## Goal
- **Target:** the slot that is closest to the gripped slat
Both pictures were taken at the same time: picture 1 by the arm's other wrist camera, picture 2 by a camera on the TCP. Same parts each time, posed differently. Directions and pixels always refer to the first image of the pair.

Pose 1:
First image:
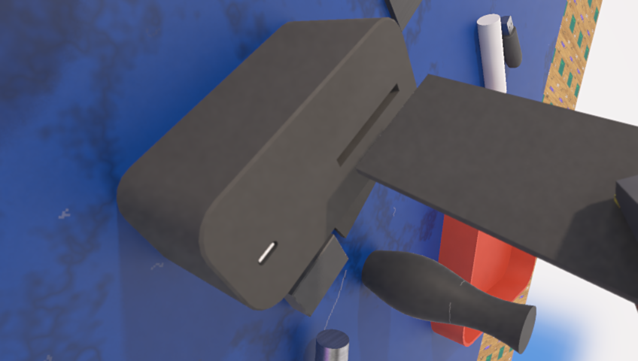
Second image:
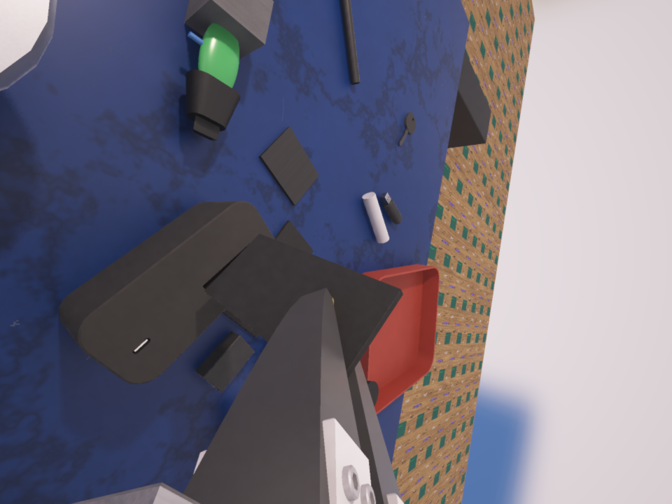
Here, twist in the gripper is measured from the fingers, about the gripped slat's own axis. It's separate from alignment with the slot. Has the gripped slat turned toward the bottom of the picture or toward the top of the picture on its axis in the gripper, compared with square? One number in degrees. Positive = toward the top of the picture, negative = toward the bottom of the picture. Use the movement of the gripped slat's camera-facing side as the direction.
-8

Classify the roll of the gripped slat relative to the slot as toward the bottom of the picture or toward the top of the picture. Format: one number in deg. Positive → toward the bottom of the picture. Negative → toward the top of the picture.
9

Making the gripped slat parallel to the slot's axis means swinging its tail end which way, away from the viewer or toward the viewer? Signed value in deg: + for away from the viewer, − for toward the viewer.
2

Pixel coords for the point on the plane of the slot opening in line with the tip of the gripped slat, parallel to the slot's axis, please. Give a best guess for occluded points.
(358, 117)

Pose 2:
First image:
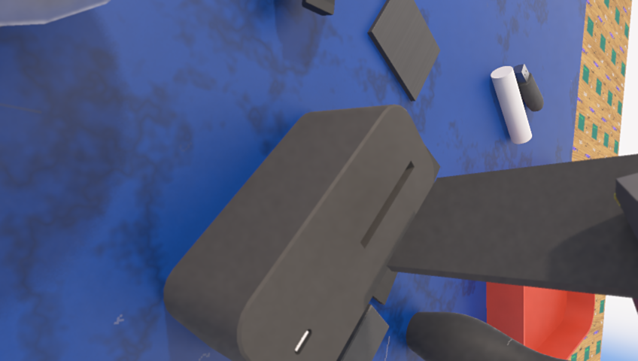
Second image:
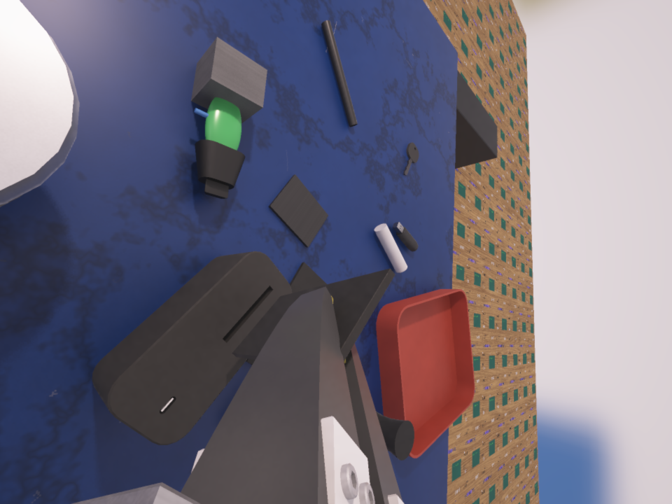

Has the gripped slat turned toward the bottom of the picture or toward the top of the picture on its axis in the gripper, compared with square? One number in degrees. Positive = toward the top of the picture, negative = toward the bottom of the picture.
0

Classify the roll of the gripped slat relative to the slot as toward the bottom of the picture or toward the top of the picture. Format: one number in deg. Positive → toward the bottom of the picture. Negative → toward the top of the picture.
0

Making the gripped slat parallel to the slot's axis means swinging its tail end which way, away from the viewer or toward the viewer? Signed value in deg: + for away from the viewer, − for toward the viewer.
10

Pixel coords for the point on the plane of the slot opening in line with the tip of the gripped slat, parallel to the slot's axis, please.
(388, 218)

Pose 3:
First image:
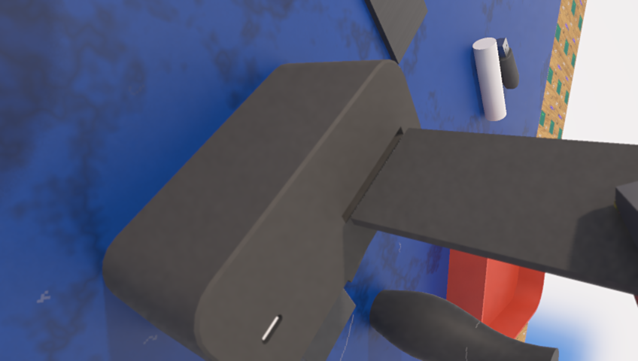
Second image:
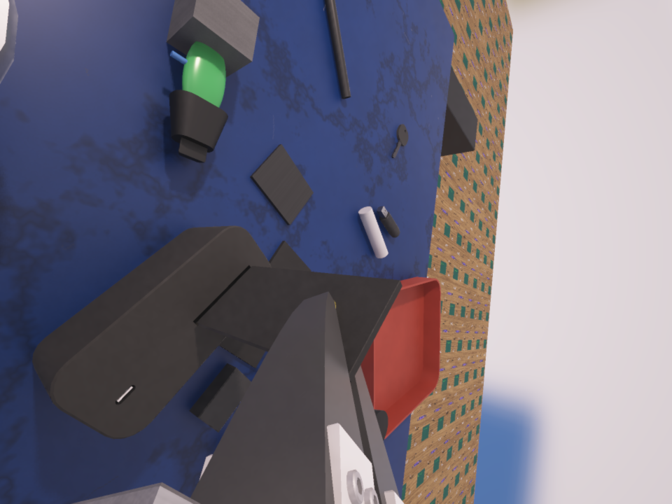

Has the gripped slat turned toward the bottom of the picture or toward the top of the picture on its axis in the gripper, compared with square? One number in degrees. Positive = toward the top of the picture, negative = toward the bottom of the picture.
0

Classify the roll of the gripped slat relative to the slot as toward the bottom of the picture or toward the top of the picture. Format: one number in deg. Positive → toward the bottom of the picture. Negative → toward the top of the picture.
0

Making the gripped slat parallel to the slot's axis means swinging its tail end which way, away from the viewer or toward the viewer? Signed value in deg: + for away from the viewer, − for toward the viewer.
0

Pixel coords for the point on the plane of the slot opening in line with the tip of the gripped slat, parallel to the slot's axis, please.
(374, 172)
